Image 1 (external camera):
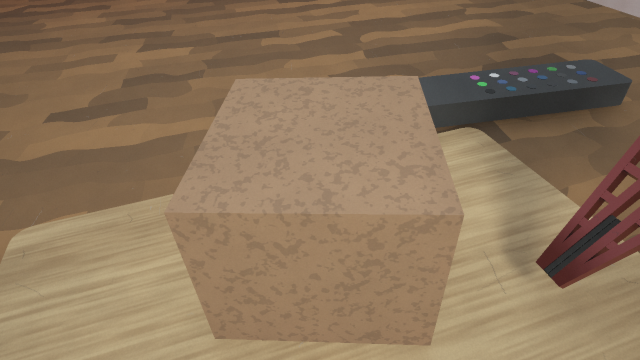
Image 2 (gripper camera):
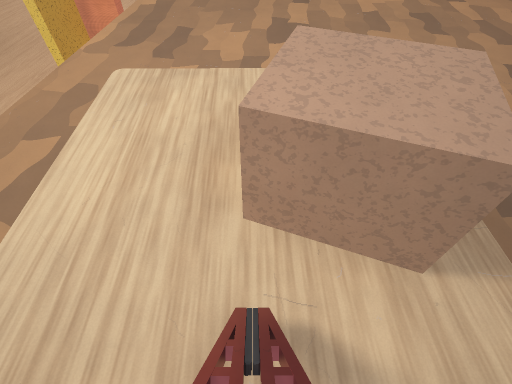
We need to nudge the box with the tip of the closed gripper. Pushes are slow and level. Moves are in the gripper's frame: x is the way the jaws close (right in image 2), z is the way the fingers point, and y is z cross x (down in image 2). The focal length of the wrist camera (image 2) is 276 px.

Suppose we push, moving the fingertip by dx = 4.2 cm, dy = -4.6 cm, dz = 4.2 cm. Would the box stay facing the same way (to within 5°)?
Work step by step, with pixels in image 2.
The push goes from (252, 312) to (331, 192).
In image 2, it goes mostly up.
The center of mass is at (355, 141). Projected to the push's height, it's at (345, 169).
The push's line passes through the center of mass.
Pushing up, through the center of mass, slides it with almost no turn.
Answer: Yes.
